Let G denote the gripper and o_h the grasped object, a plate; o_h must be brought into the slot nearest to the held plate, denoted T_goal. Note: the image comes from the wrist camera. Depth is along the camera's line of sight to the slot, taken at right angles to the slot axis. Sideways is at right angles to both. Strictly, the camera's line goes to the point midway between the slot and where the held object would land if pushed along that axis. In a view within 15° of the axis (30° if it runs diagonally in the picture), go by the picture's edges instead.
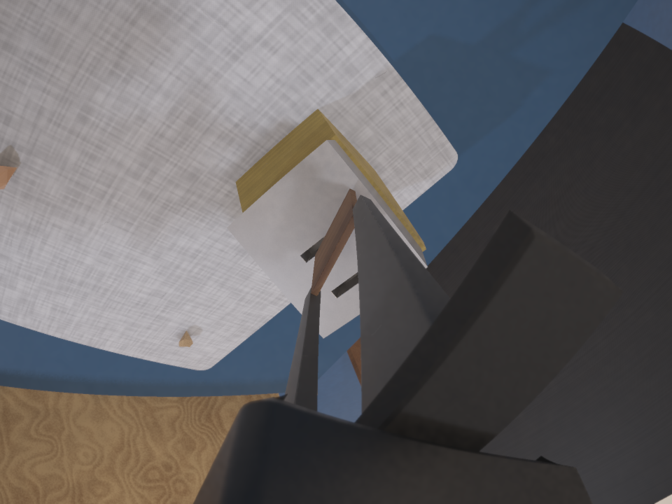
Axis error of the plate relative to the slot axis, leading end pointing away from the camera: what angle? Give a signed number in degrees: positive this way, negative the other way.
-4
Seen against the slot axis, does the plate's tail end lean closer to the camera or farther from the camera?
farther
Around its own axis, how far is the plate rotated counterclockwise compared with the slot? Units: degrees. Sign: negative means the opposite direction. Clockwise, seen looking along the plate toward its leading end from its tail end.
24
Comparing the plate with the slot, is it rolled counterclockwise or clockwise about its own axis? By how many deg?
24 deg counterclockwise
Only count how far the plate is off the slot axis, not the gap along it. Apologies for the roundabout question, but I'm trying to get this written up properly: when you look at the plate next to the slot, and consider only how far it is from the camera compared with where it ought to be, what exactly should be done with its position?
Move it farther from the camera
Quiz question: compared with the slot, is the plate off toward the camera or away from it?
Toward it
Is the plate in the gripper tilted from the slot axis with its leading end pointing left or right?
left
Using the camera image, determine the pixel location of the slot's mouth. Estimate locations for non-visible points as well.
(333, 235)
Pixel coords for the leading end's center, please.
(334, 224)
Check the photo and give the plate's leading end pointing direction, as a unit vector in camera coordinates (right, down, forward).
[0.00, -0.43, 0.90]
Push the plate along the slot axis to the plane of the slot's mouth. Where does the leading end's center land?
(335, 222)
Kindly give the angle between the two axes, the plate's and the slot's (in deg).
11
